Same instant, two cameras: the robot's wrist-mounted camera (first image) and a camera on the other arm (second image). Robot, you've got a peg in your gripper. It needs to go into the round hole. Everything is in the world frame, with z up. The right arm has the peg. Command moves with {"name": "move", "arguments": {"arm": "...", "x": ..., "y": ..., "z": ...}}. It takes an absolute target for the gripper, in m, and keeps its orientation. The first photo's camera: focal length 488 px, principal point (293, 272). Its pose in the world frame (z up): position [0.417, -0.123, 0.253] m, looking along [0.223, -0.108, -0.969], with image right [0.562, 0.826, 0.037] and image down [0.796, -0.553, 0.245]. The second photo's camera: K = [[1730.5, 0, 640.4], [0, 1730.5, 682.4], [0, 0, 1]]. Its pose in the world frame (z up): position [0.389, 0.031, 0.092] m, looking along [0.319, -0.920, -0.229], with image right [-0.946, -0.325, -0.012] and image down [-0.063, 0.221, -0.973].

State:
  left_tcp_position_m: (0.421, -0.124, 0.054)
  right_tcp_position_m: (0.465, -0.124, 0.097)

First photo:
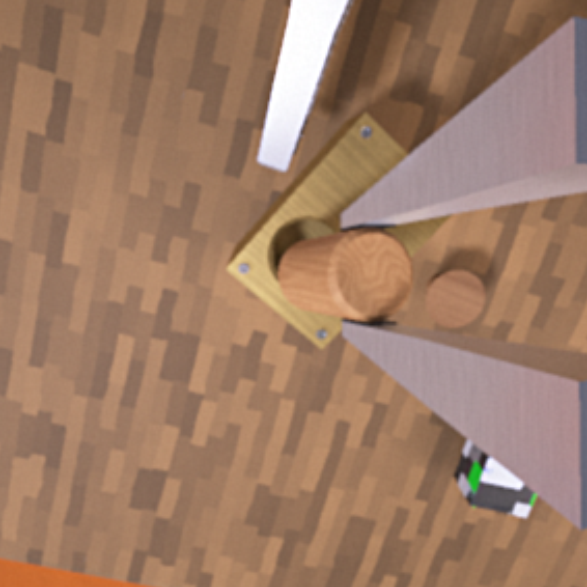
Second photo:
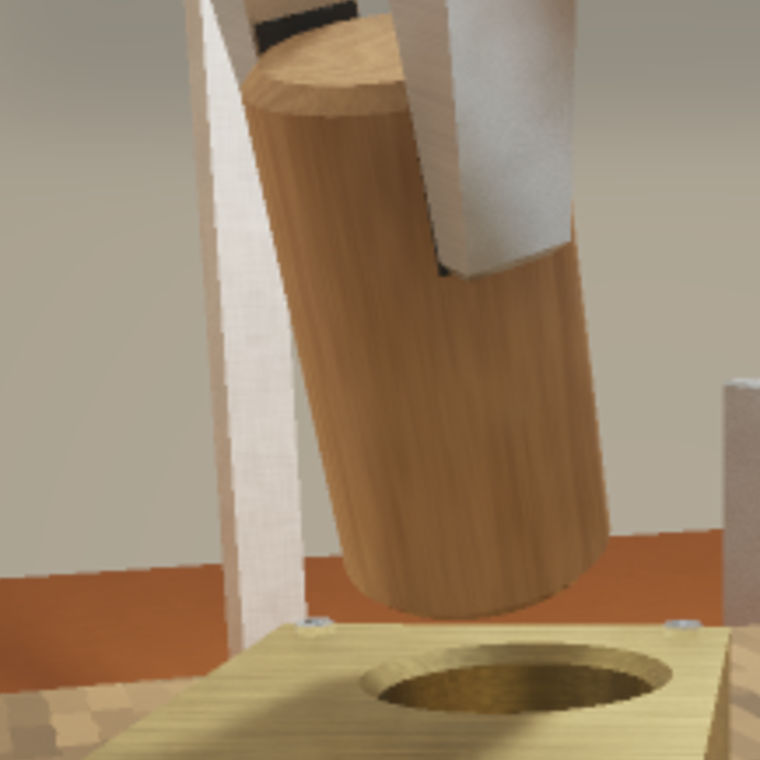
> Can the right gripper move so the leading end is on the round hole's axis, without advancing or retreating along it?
{"name": "move", "arguments": {"arm": "right", "x": 0.460, "y": -0.121, "z": 0.097}}
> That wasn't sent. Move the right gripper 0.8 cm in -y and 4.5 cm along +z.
{"name": "move", "arguments": {"arm": "right", "x": 0.465, "y": -0.132, "z": 0.142}}
